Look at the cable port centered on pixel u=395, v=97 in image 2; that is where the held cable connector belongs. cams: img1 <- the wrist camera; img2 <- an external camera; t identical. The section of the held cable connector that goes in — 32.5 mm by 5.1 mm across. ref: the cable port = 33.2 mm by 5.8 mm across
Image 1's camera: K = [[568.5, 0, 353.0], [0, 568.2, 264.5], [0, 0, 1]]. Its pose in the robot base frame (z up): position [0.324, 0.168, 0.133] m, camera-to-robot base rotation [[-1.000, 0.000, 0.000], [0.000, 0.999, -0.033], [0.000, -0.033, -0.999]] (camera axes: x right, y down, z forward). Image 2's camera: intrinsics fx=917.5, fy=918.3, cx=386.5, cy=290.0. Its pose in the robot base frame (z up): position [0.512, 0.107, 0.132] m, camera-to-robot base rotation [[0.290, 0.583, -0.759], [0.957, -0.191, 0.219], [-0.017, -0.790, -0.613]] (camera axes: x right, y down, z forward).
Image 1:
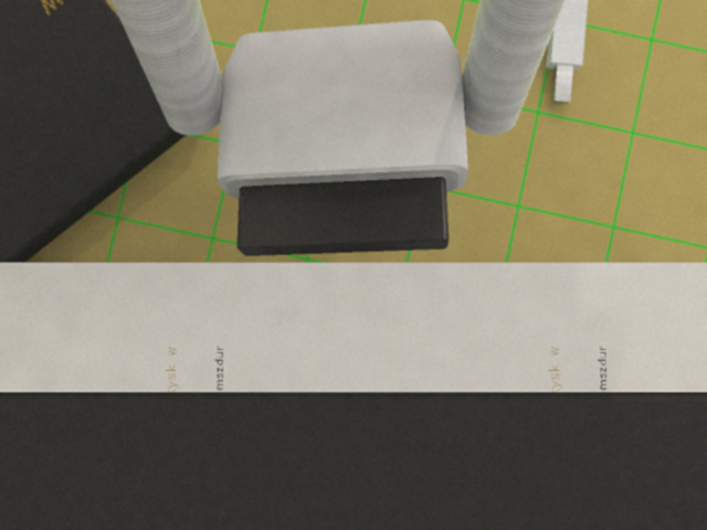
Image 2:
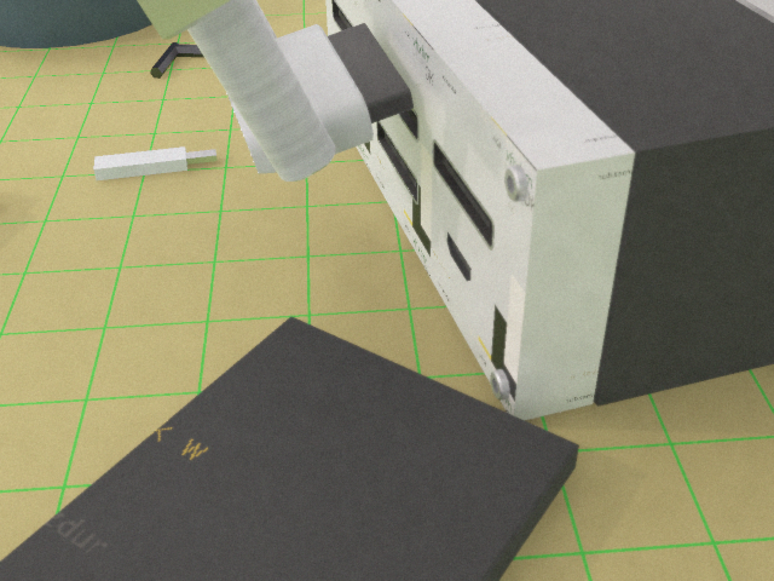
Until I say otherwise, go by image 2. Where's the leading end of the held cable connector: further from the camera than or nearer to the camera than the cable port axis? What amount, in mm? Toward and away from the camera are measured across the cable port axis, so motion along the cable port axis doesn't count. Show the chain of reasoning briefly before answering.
Image 2: leading end at (388, 63), cable port at (395, 97)
Image 1: leading end at (342, 249), cable port at (362, 267)
Let g be the gap along the axis, d the offset away from image 2's camera, and s the offset downward in image 2
s ≈ -7.8 mm
In image 2 it looks 0.5 mm out along the axis: 0.97 g + 0.26 d = 0.5
In image 1 it looks -3.0 mm across the axis (right is positive): 0.89 d - 0.45 s = -3.0
Solving: g = 2.5 mm, d = -7.3 mm
Answer: 7.3 mm nearer
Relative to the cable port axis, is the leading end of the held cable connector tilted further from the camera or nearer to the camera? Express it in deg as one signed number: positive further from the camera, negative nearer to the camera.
-5
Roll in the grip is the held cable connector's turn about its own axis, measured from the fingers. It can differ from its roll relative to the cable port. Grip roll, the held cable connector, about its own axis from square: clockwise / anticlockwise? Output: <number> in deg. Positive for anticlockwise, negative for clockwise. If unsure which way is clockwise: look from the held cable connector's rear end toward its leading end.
-6
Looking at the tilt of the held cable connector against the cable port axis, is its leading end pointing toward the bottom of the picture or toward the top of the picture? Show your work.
Leading end at (388, 63)
30 mm back along its center line: (262, 108)
If it were straight, that would be at (256, 82)
The difference has a component of 27.4 px toward the bottom of the picture
At about 4.68 px/mm, that's 27.4 / 4.68 = 5.9 mm
Its rear end leans asin(5.9 / 30) = 11° that way, so its leading end points toward the top of the picture
Answer: Up
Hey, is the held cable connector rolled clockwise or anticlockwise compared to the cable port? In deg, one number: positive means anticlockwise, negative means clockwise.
-6
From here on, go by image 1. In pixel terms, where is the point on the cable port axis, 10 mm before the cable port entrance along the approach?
(362, 209)
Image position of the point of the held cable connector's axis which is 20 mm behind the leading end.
(341, 131)
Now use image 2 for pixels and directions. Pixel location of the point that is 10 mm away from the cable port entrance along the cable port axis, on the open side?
(354, 103)
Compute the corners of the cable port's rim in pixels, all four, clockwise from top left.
(375, 58), (417, 117), (417, 141), (376, 80)
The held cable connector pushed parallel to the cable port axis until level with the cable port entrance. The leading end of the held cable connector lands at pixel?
(399, 61)
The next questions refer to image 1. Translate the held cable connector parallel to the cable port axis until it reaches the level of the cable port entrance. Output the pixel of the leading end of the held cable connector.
(342, 265)
